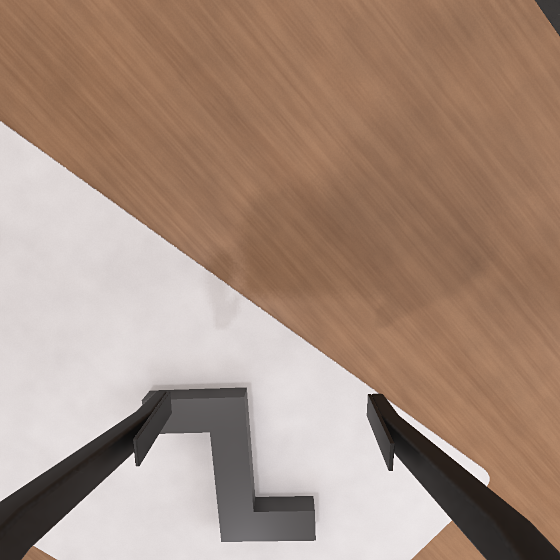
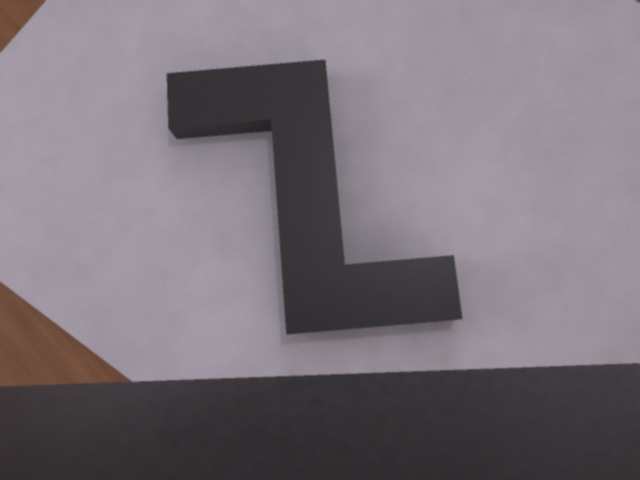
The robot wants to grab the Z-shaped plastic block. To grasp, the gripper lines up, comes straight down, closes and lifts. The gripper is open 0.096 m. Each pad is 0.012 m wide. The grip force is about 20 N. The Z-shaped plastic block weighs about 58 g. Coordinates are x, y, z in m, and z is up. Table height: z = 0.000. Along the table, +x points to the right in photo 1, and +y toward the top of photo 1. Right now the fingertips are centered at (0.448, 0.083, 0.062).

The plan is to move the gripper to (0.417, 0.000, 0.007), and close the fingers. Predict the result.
It's held firmly, and lifts cleanly.

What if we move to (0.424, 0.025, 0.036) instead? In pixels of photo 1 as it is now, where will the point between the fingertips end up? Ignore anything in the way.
(232, 464)

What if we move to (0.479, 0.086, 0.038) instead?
(325, 374)
